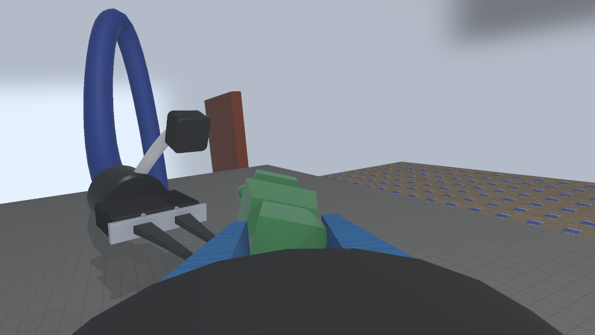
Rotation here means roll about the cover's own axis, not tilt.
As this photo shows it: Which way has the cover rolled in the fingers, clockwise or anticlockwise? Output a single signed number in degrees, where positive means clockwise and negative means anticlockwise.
17
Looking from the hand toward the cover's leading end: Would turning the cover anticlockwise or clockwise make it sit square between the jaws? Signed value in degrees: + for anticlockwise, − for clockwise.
17
